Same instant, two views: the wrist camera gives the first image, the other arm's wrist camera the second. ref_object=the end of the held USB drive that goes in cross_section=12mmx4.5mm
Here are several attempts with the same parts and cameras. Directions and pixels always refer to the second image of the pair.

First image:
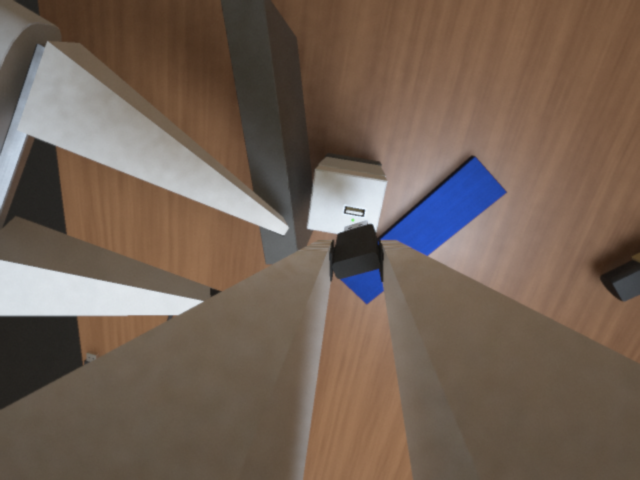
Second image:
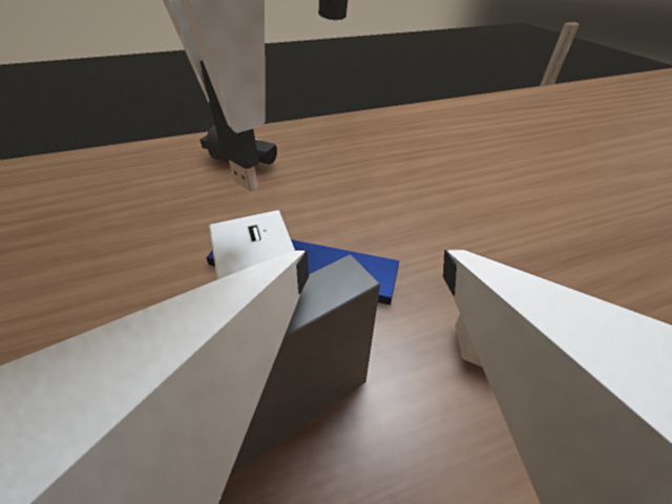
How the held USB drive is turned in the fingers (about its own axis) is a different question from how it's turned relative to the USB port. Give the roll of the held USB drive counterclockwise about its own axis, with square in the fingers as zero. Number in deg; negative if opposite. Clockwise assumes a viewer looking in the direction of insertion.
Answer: +17
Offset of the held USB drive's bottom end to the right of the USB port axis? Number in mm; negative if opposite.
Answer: +0.9
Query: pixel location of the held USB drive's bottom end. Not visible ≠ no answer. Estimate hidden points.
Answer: (246, 184)
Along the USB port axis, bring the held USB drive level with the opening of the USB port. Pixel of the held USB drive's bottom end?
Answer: (255, 230)
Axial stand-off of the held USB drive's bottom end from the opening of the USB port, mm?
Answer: 26.8 mm

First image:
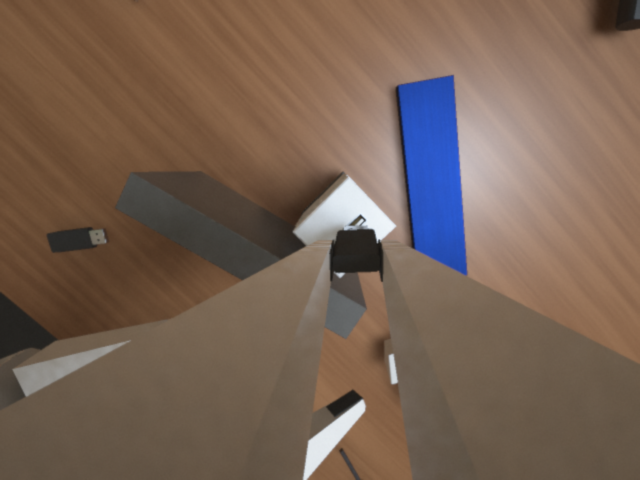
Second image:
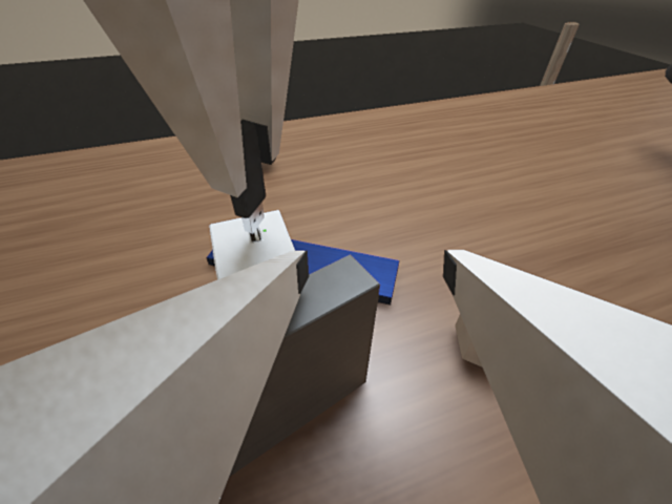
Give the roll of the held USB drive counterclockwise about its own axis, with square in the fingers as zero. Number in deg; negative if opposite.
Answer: +2
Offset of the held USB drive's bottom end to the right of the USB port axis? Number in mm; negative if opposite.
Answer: +1.1
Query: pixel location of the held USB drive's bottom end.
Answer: (254, 224)
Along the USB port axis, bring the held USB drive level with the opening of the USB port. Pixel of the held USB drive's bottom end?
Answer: (256, 233)
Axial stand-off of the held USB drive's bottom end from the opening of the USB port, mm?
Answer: 6.1 mm
